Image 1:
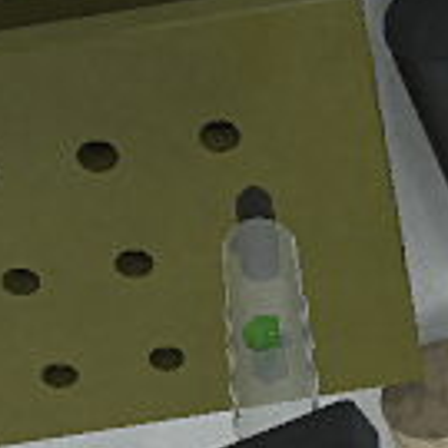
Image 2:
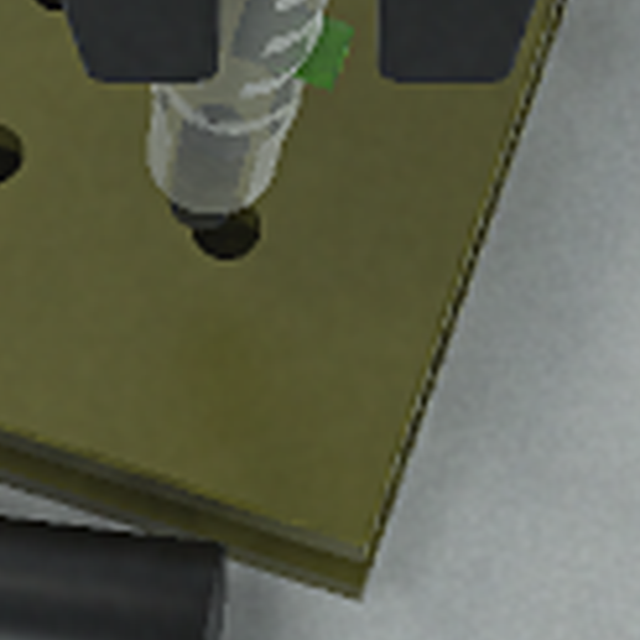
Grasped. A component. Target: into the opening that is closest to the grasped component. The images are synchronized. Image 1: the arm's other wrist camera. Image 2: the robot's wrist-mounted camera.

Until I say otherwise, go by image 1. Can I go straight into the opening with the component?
Not yet. Swing the component's tail end 8° away from the camera, pivoting on its tip. Shift the component 3.3 mm left. Then push it straight in.
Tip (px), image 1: [253, 195]
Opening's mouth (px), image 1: [219, 136]
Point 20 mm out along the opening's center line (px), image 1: [225, 261]
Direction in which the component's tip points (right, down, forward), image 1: [-0.13, -0.65, 0.75]
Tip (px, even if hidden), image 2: [199, 207]
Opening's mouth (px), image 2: [226, 228]
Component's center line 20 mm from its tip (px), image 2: [225, 89]
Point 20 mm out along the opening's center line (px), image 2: [218, 94]
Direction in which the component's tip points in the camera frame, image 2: [-0.10, 0.25, 0.96]
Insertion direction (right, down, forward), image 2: [0.01, 0.33, 0.95]
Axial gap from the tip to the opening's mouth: 10.2 mm
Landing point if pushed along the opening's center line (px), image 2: [204, 270]
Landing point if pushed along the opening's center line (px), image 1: [249, 134]
